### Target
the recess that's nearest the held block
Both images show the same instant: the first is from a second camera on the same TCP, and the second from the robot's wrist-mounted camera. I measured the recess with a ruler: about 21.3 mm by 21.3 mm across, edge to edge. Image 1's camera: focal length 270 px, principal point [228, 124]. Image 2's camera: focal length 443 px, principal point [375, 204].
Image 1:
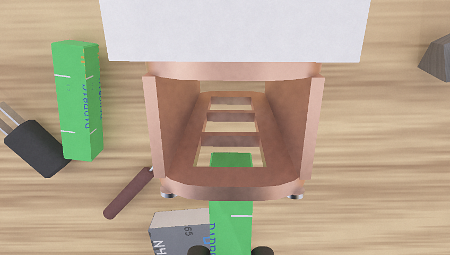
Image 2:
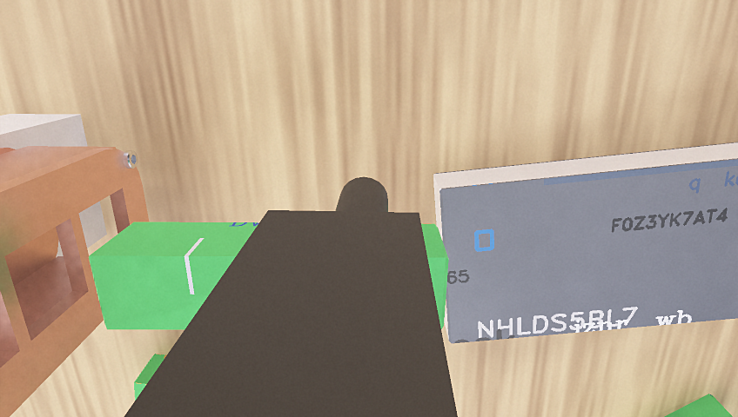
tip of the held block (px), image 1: [231, 161]
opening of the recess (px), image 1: [230, 131]
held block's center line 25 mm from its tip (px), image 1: [230, 207]
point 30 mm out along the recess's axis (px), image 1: [230, 191]
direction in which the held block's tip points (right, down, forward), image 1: [0.00, -0.92, -0.38]
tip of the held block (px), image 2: [117, 272]
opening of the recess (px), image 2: [51, 275]
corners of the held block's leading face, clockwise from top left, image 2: [88, 257], [129, 226], [141, 285], [104, 324]
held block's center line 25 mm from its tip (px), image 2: [221, 273]
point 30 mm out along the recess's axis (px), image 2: [177, 276]
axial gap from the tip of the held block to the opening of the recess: 15.2 mm
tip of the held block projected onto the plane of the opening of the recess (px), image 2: [54, 272]
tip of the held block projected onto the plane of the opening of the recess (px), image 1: [231, 130]
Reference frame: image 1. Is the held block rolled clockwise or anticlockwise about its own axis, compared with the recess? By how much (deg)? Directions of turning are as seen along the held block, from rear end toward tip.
0°
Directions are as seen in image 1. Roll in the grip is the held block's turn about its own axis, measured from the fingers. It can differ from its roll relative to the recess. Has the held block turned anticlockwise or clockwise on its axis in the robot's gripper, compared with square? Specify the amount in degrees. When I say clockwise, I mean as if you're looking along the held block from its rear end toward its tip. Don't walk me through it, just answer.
0°
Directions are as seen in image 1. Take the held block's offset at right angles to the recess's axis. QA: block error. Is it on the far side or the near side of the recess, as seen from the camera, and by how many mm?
Far side, 1.1 mm
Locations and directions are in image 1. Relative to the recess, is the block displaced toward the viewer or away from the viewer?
Away from the viewer
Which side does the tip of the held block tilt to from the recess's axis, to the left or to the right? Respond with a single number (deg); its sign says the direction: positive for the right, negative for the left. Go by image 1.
0
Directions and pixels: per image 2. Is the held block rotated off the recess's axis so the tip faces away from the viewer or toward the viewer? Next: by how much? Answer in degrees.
0°
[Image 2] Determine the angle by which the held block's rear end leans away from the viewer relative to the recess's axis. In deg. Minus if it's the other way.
0
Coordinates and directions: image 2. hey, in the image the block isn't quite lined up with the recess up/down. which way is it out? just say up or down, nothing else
up
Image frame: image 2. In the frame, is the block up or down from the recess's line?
It's up from the line in the frame.
